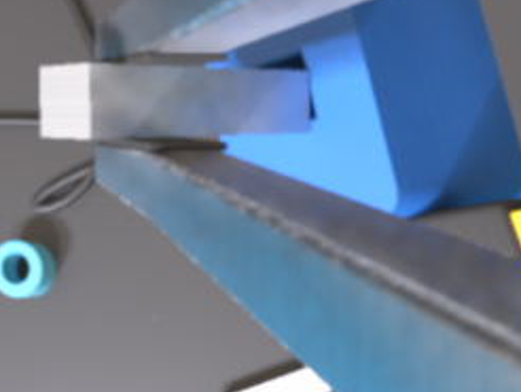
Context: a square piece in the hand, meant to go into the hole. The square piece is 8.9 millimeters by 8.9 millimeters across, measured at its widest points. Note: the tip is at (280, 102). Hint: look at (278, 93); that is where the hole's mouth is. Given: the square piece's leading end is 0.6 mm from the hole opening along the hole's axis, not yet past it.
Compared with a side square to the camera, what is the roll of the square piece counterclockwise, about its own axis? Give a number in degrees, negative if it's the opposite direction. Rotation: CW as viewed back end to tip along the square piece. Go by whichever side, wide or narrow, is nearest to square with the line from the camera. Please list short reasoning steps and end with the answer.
Across its tip, its midline runs from (279, 72) to (280, 132)
Square to the camera, that would run from (280, 72) to (279, 132)
So it's rolled about 1° counterclockwise
Answer: 1

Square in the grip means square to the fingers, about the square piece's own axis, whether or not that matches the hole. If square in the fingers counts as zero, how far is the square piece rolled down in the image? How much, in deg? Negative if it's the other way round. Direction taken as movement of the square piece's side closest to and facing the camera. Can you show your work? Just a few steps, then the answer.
Across its tip, its midline runs from (279, 72) to (280, 132)
Square in the fingers, that would run from (280, 72) to (280, 132)
So it's rolled about 1° up in the image
Answer: -1

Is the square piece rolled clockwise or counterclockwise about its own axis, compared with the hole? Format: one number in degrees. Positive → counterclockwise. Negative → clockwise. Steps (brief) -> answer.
Across its tip, its midline runs from (279, 72) to (280, 132)
Matched to the hole, that would run from (273, 73) to (286, 131)
So it's rolled about 13° clockwise
Answer: -13

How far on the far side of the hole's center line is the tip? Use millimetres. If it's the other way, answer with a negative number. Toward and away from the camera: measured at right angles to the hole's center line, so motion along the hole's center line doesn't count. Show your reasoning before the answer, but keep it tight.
Tip at (280, 102), hole at (278, 93)
Gap along the axis ≈ 0.6 mm
Pushed straight in, it lands at (282, 102)
Its miss has a component of 4.5 px towards the camera
Scale that way ≈ 6.12 px/mm
Offset = 4.5 / 6.12 = 0.7 mm
Answer: -0.7

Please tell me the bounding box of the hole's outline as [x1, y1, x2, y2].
[244, 53, 314, 130]

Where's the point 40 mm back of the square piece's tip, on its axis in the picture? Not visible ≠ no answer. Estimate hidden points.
(73, 101)

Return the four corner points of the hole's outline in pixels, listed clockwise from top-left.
(244, 71), (300, 53), (314, 117), (257, 130)
